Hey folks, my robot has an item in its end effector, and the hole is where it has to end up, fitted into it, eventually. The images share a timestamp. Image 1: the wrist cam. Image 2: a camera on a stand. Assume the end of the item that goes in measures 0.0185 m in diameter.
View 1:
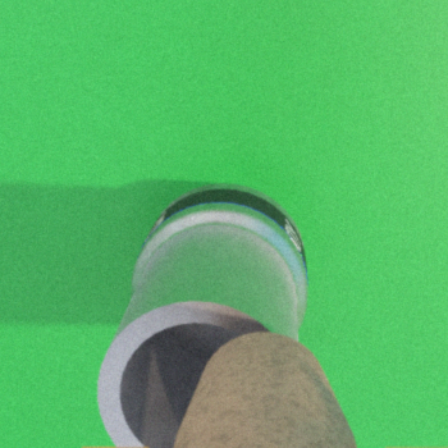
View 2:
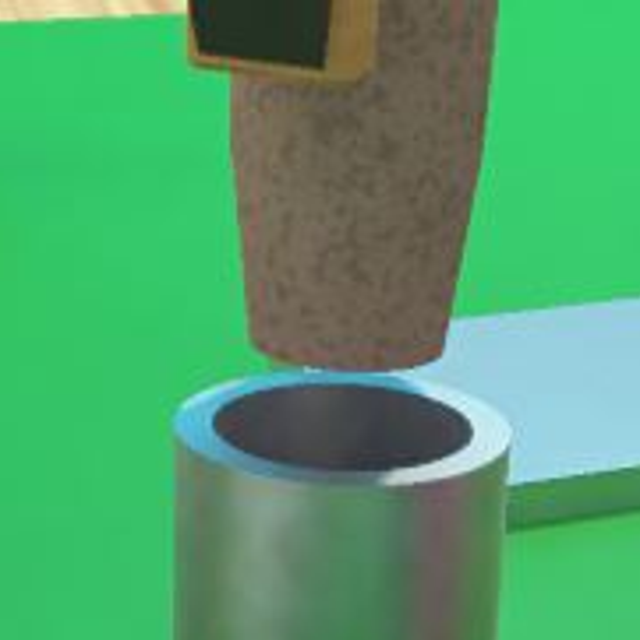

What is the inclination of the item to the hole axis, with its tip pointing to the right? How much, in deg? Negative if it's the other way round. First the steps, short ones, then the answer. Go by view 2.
Tip at (346, 344)
10 mm back along its center line: (353, 213)
If it were straight, that would be at (351, 214)
The difference has a component of 1.8 px to the right
At about 13.61 px/mm, that's 1.8 / 13.61 = 0.1 mm
Its rear end leans asin(0.1 / 10) = 1° that way, so its tip points to the left
Answer: -1
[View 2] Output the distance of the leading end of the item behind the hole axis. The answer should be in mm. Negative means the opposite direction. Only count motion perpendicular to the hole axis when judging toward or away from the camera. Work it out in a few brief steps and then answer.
View 2: tip at (346, 344), hole at (343, 425)
View 1: tip at (263, 391), hole at (198, 397)
Let g be the gap along the axis, d the offset away from view 2's camera, and s the offset to the right in view 2
s ≈ 0.1 mm
In view 2 it looks 6.1 mm out along the axis: 0.94 g + 0.34 d = 6.1
In view 1 it looks 7.3 mm across the axis (right is positive): 0.86 d + 0.51 s = 7.3
Solving: g = 3.4 mm, d = 8.4 mm
Answer: +8.4
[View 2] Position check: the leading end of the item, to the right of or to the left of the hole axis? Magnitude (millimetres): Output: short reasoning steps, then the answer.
Tip at (346, 344), hole at (343, 425)
Gap along the axis ≈ 3.5 mm
Pushed straight in, it lands at (345, 387)
Its miss has a component of 0.7 px to the right
Scale that way ≈ 13.48 px/mm
Offset = 0.7 / 13.48 = 0.1 mm
Answer: right, 0.1 mm
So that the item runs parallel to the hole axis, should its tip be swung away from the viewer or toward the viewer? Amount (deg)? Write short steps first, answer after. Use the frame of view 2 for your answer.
If it were straight, the item would be seen about 72° from end-on
It's seen about 74° from end-on
Its rear end leans 74 - 72 = 2° away from the viewer, so its tip points toward the viewer
Answer: away, 2°
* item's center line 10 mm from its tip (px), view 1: (264, 438)
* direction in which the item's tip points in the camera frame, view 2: [-0.06, 0.90, 0.42]
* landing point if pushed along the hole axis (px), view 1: (264, 376)
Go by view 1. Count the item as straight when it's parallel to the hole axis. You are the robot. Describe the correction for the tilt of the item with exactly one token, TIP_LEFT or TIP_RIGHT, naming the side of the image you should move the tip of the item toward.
TIP_RIGHT
